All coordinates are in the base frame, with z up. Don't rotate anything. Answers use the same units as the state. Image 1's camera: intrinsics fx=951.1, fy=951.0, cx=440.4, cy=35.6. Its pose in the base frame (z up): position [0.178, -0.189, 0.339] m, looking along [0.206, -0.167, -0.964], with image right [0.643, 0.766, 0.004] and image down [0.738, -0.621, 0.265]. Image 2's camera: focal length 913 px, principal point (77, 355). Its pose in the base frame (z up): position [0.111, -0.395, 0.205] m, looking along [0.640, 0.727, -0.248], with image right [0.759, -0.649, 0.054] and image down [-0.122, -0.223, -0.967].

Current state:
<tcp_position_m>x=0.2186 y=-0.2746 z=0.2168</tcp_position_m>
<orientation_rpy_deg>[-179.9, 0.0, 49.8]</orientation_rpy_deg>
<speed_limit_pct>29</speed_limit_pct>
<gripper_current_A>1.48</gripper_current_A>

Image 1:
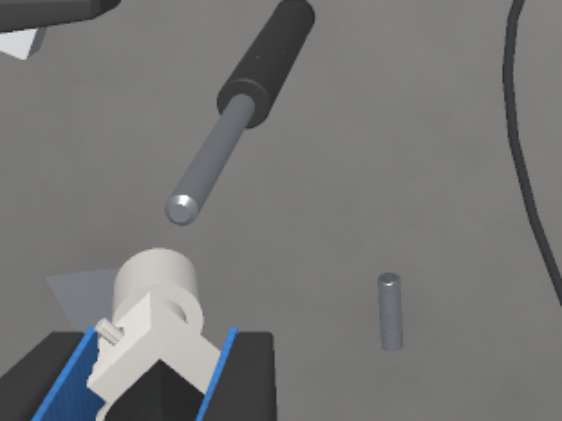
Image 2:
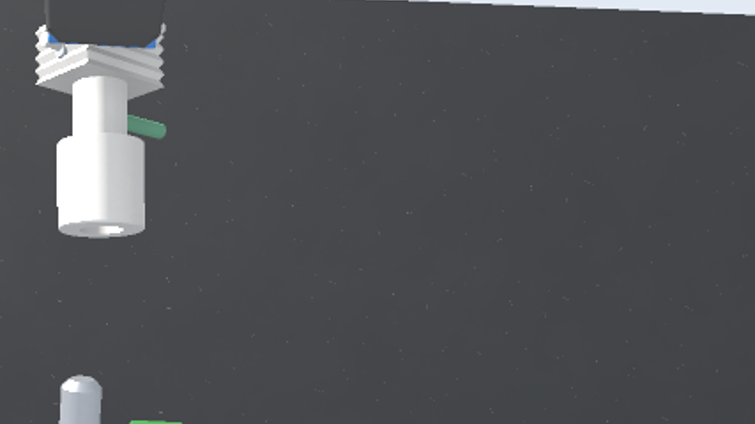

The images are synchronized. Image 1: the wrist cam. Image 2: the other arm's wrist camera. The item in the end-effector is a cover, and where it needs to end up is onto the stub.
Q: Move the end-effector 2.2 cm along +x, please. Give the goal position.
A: x=0.2406 y=-0.2746 z=0.2168
